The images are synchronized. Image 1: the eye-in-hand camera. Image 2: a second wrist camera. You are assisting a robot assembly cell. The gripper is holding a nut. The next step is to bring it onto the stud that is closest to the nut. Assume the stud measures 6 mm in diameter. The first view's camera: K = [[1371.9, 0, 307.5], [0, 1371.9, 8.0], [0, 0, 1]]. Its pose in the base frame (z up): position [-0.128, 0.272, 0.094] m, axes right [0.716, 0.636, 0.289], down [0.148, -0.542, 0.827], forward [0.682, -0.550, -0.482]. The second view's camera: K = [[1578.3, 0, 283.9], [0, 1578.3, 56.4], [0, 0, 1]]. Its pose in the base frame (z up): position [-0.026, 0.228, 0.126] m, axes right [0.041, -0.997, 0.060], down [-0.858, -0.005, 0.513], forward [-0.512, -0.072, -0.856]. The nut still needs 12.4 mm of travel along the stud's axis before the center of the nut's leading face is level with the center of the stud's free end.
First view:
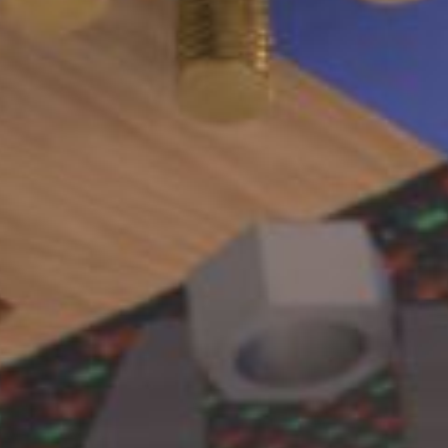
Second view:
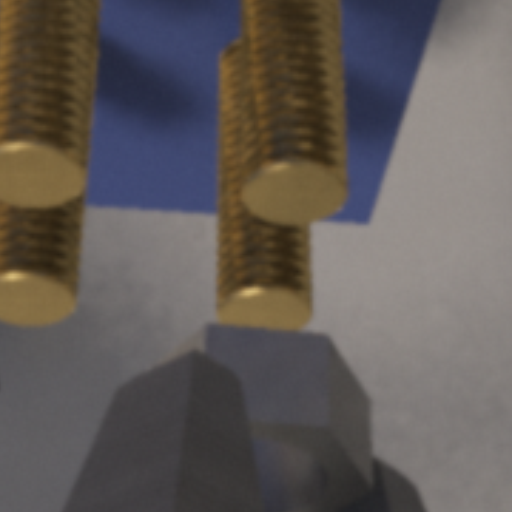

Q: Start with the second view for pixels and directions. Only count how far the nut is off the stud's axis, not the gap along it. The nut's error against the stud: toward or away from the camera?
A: Toward
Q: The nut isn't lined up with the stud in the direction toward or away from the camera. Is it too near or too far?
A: Too near
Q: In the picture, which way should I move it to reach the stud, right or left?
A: right
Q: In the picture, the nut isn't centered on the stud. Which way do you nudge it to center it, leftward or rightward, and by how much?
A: Rightward, 2.1 mm
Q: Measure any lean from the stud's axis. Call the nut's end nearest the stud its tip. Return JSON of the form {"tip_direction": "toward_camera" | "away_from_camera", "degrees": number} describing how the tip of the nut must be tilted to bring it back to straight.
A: {"tip_direction": "toward_camera", "degrees": 6}
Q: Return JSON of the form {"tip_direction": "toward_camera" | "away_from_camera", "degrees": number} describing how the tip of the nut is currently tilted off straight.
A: {"tip_direction": "away_from_camera", "degrees": 6}
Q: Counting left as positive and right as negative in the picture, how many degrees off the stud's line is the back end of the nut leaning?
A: 2°
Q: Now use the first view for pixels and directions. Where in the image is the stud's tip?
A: [223, 96]
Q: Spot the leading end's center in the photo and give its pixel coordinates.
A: [288, 268]
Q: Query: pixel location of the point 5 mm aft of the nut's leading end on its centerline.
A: [301, 353]
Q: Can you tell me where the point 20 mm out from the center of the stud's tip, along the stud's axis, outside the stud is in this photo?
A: [227, 404]
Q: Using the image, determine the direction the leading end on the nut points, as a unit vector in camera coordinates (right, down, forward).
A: [-0.15, -0.73, 0.67]
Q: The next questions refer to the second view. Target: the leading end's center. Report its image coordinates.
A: [254, 383]
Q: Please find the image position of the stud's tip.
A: [294, 196]
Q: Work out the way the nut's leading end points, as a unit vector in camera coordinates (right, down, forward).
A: [0.02, -0.70, 0.71]
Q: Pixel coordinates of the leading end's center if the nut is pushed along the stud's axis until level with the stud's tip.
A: [254, 169]
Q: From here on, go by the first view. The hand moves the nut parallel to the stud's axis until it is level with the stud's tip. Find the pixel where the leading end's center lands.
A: [279, 91]
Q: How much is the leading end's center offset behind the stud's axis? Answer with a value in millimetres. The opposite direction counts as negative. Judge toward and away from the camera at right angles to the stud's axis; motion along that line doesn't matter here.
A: -0.3
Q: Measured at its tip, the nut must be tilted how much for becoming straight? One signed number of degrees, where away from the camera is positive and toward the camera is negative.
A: +2°
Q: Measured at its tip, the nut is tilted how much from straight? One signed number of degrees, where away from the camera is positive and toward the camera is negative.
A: -2°
